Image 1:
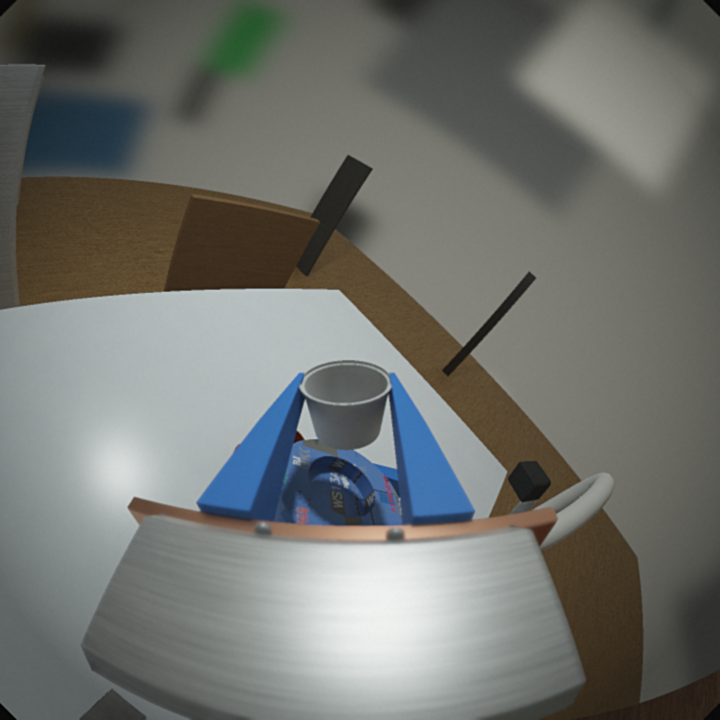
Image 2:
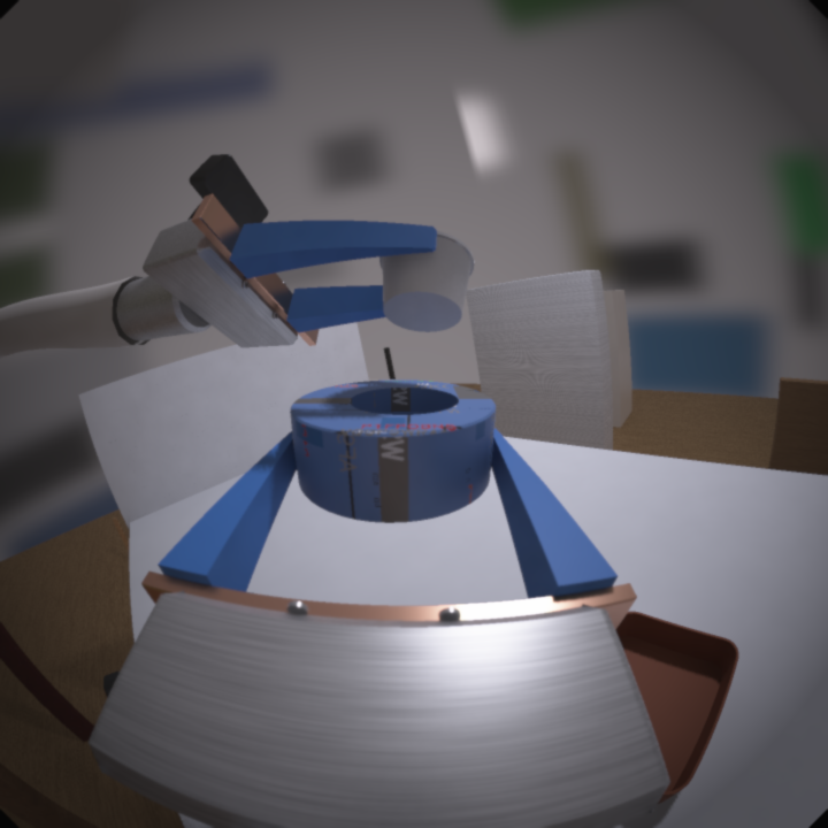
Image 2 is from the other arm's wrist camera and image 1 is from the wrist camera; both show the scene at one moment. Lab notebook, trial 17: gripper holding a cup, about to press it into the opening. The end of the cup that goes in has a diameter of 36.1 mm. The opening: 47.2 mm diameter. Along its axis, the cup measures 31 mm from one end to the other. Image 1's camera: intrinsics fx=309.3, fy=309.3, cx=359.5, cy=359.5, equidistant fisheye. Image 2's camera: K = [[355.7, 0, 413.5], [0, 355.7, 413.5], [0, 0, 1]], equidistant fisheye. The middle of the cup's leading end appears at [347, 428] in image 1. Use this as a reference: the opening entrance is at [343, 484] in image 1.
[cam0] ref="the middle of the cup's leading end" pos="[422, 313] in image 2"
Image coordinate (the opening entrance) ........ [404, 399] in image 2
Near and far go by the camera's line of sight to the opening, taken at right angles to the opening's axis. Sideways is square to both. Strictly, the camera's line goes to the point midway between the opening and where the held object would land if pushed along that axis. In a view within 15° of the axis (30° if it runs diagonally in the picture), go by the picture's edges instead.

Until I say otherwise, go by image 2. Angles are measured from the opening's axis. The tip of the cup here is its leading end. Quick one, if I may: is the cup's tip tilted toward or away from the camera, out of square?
Toward

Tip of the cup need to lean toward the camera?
No

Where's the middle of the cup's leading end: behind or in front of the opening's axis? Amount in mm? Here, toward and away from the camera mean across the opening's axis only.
behind, 16.7 mm

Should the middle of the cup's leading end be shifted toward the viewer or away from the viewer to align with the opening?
toward
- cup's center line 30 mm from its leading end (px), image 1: [345, 381]
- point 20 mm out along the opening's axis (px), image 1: [360, 465]
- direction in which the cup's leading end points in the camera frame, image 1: [0.01, 0.91, 0.42]
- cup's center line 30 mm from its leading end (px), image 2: [426, 263]
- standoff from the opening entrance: 36.3 mm
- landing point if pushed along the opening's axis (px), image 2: [422, 390]
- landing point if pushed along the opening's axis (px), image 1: [318, 468]
